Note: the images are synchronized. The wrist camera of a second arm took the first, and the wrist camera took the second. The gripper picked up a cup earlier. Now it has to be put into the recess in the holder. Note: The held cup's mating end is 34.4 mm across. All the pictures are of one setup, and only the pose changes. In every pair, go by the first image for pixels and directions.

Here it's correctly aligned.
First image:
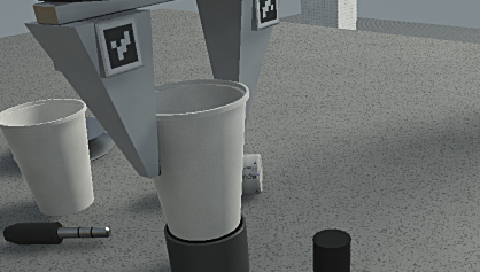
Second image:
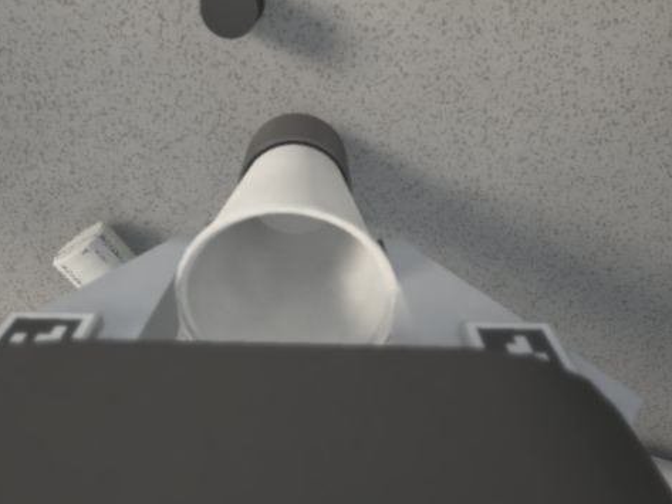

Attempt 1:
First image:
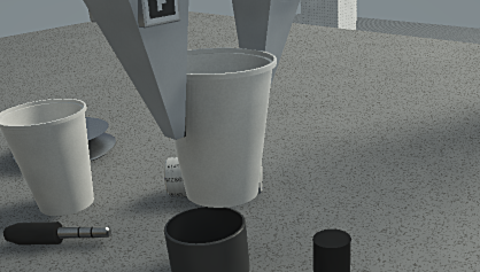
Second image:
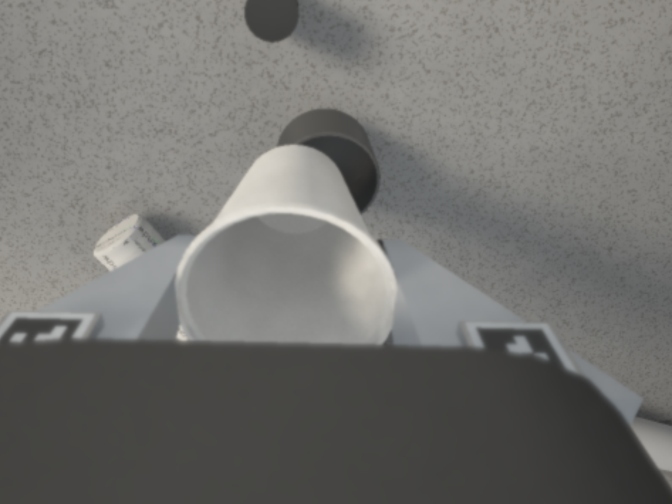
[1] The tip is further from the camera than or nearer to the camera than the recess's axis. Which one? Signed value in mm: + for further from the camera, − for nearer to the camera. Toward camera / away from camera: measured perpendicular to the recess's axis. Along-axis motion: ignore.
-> 7.2
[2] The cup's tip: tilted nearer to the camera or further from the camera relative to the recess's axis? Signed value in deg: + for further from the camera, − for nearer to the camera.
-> 0

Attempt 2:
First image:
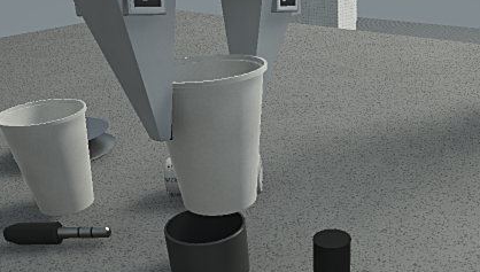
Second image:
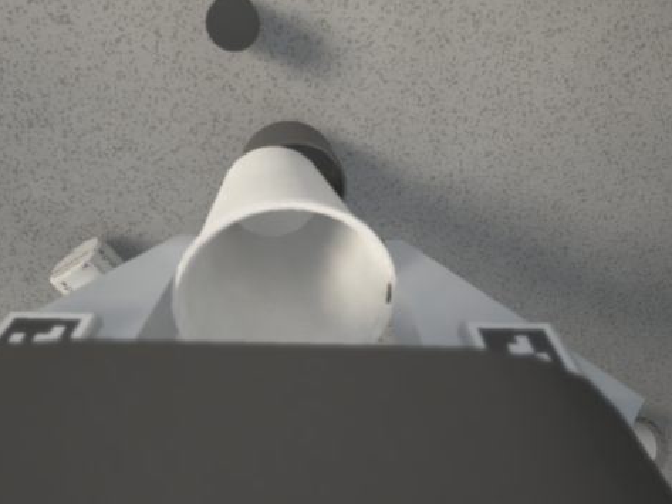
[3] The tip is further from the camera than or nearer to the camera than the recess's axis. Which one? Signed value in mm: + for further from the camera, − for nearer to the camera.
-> 3.4
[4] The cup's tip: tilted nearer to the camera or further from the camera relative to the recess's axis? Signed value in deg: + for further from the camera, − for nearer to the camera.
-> -1

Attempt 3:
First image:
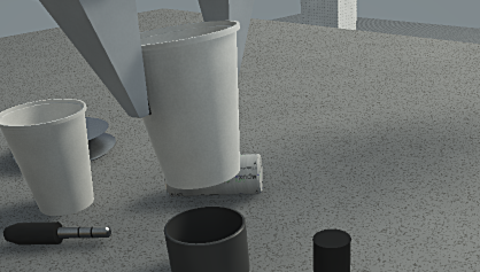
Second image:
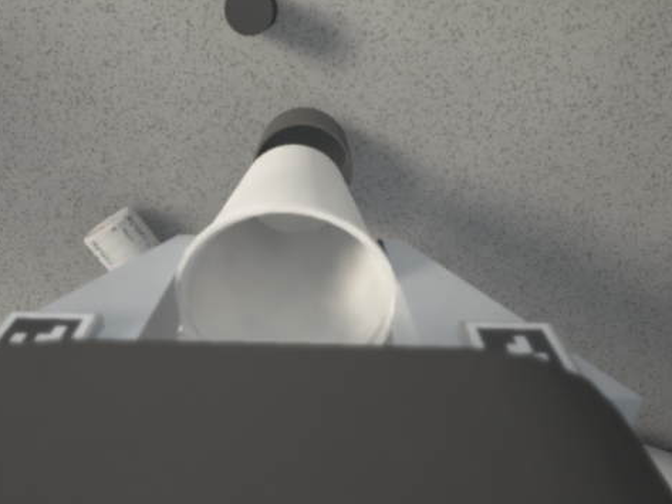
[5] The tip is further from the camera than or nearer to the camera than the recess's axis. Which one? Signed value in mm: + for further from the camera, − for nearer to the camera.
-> 0.8
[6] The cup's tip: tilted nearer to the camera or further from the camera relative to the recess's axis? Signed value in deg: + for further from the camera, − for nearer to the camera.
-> -3

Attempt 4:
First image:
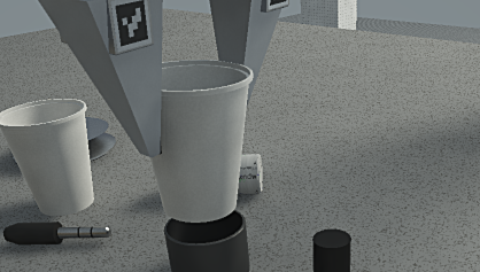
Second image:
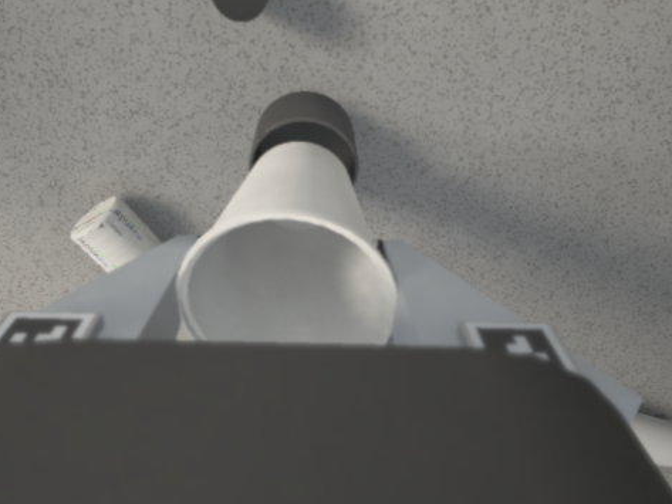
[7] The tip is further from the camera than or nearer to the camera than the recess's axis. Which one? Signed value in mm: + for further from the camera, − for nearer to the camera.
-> 2.5
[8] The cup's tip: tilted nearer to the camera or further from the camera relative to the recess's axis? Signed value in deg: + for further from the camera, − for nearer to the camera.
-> 1

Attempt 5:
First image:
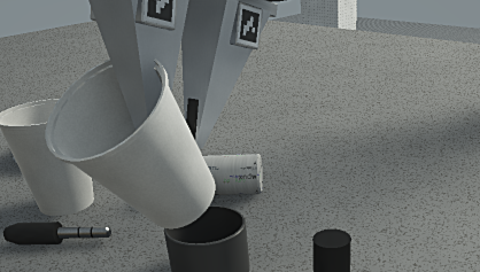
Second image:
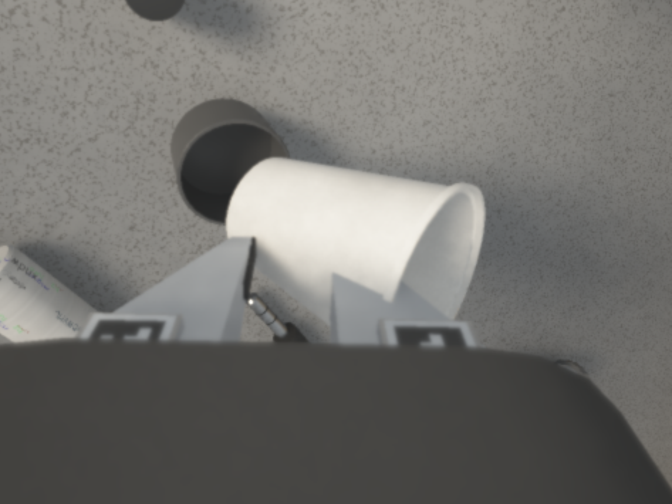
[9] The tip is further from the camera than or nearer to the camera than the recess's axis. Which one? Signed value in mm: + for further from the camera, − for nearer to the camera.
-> -0.5
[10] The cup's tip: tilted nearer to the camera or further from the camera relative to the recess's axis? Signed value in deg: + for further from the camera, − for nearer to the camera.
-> 23
